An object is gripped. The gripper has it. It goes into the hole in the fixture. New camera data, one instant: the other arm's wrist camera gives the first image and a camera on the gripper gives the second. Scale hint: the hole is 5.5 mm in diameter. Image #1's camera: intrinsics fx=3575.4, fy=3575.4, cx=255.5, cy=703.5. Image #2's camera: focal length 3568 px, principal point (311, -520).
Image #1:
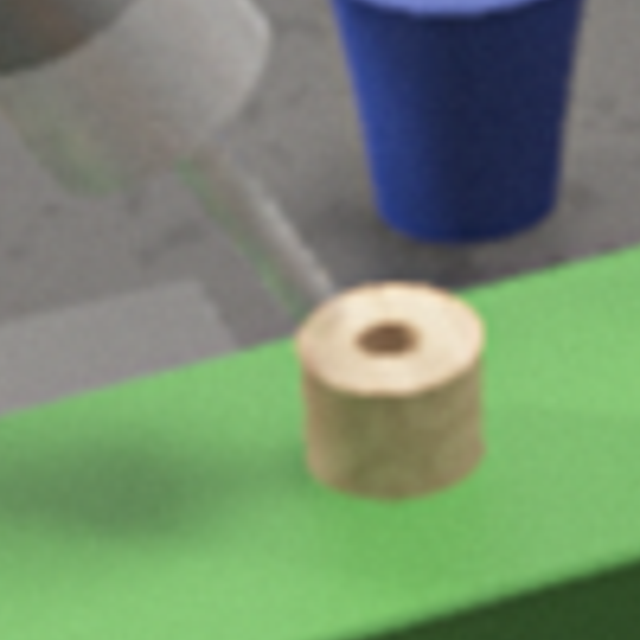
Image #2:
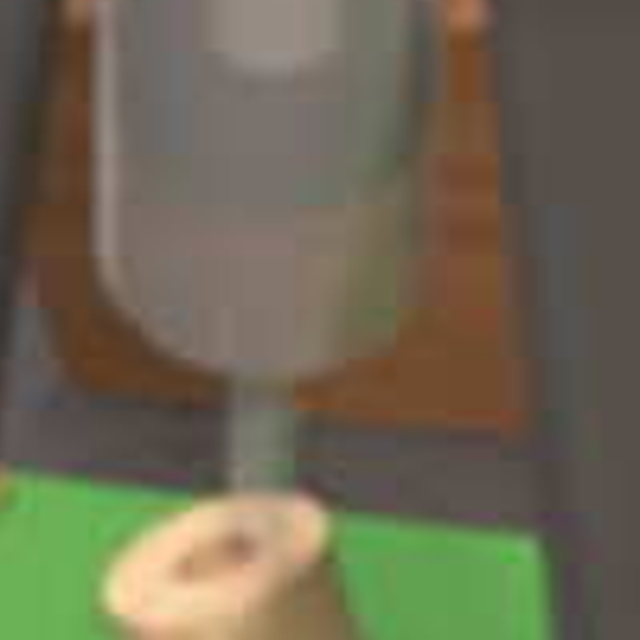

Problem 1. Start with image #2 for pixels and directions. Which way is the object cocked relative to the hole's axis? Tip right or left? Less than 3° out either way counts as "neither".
left

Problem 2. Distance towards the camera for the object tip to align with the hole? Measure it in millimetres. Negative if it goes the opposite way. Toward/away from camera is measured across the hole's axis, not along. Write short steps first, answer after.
Image #2: tip at (260, 521), hole at (215, 557)
Image #1: tip at (329, 322), hole at (389, 339)
Let g be the gap along the axis, d the offset away from image #2's camera, and s the offset to the right in image #2
s ≈ 3.2 mm
In image #2 it looks 1.0 mm out along the axis: 0.89 g + 0.45 d = 1.0
In image #1 it looks -4.4 mm across the axis (right is positive): 0.93 d - 0.38 s = -4.4
Solving: g = 2.9 mm, d = -3.4 mm
Final answer: -3.4

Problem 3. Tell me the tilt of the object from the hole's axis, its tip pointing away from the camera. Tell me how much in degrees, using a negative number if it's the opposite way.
26
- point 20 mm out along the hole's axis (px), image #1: (375, 105)
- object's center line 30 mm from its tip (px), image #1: (101, 27)
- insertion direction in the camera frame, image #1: [0.07, 0.77, 0.63]
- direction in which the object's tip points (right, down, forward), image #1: [0.54, 0.62, 0.57]
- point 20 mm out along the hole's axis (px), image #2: (115, 258)
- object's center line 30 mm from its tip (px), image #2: (270, 154)
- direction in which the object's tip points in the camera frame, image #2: [-0.03, 0.83, 0.56]
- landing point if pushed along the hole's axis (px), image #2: (274, 565)
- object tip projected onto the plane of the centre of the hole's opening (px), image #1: (331, 354)
